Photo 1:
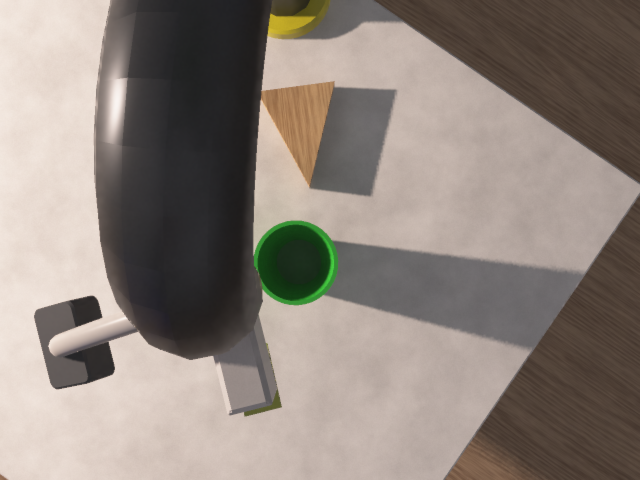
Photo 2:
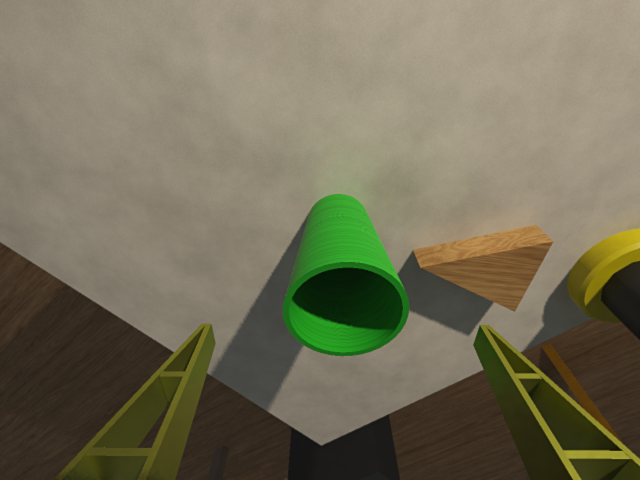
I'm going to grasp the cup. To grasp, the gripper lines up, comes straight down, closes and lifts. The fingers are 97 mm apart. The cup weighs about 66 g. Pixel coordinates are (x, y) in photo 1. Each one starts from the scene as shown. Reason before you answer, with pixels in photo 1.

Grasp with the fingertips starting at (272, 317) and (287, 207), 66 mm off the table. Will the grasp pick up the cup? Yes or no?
Way in: clear.
The fingers overlap it by 41 mm from their tips.
Width at the pads: 67 mm
Once gripped, the pads press on it about 20° from head-on.
Weight: about 66 g
Center of mass: (297, 262), 15 mm horizontally from the middle of where it's gripped
The pads can hold that.
Answer: Yes

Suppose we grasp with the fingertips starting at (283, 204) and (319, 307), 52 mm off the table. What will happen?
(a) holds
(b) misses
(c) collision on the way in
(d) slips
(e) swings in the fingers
Way in: clear.
The fingers overlap it by 55 mm from their tips.
Width at the pads: 69 mm
Once gripped, the pads press on it head-on.
Weight: about 66 g
Center of mass: (297, 262), 6 mm horizontally from the middle of where it's gripped
The pads can hold that.
Answer: a
